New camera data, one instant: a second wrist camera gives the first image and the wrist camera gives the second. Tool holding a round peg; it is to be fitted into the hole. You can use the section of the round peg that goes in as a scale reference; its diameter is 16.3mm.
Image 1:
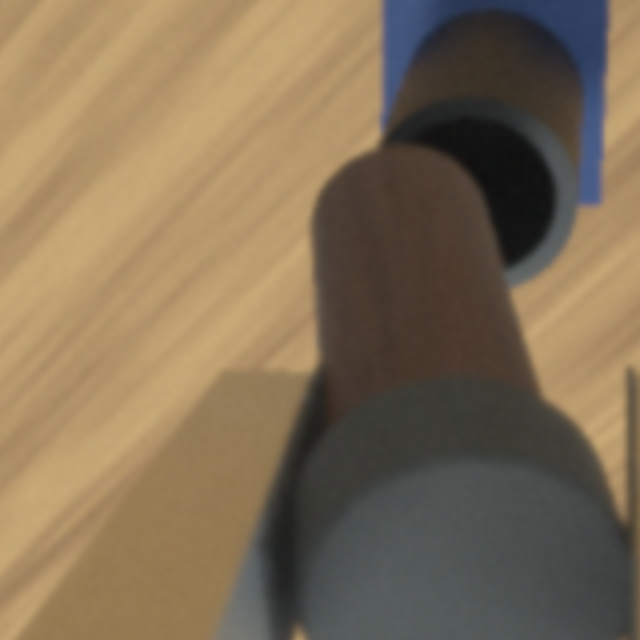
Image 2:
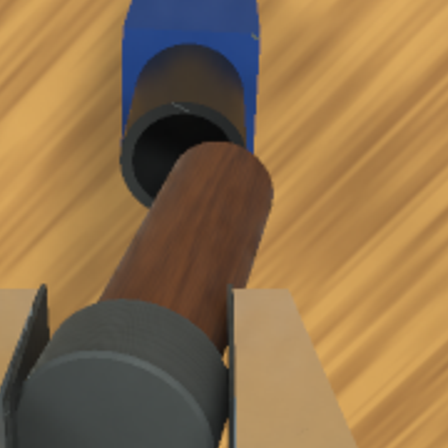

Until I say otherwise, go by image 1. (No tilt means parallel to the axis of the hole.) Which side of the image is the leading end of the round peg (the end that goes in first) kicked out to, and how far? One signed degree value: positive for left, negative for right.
10°

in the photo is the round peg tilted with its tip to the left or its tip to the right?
left

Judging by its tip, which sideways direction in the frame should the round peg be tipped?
Right

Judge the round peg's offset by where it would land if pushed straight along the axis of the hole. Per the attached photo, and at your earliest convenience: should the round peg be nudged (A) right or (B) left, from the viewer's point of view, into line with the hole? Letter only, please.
A

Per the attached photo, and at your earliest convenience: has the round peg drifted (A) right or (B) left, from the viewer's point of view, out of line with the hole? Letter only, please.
B

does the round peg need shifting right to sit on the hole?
yes
